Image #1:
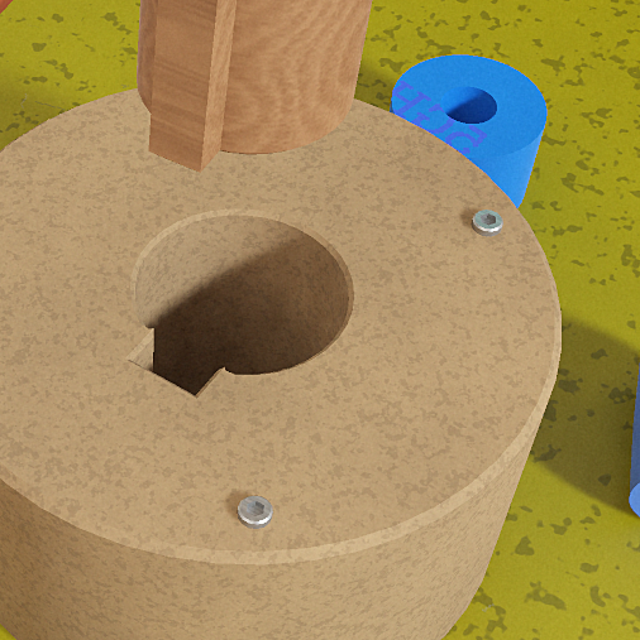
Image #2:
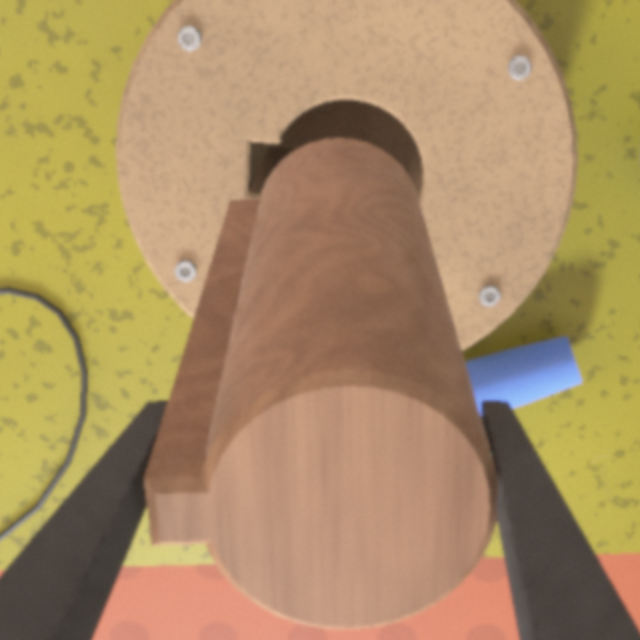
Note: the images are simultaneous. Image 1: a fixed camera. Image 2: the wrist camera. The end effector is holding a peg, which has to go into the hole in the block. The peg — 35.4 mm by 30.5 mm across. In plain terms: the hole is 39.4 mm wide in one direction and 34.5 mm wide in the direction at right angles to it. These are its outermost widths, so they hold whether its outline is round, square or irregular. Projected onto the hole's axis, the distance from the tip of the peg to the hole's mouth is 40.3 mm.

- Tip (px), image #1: [244, 88]
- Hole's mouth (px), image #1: [241, 288]
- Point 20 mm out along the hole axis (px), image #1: [250, 199]
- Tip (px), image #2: [339, 216]
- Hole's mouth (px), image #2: [347, 176]
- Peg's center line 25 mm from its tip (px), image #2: [341, 260]
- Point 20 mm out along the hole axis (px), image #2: [343, 200]
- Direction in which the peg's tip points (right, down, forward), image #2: [-0.05, -0.38, 0.93]
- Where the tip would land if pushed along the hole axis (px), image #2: [347, 165]
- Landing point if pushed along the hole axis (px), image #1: [228, 281]
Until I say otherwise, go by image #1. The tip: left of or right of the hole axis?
Left
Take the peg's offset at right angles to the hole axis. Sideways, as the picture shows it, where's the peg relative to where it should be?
Too far left
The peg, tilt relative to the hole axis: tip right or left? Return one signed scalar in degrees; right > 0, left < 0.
-1.7
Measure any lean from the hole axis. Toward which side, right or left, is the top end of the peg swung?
right
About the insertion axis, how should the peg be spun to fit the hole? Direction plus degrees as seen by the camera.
CW 4.9°
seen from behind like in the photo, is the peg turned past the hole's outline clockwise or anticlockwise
anticlockwise
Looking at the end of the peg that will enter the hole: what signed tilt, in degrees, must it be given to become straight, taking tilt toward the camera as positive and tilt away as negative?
-2.7°
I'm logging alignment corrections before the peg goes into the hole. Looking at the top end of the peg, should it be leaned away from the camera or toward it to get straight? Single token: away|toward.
toward
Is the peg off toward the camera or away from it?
away
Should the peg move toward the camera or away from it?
toward
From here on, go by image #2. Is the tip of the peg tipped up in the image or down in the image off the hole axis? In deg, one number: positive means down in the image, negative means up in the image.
-0.5
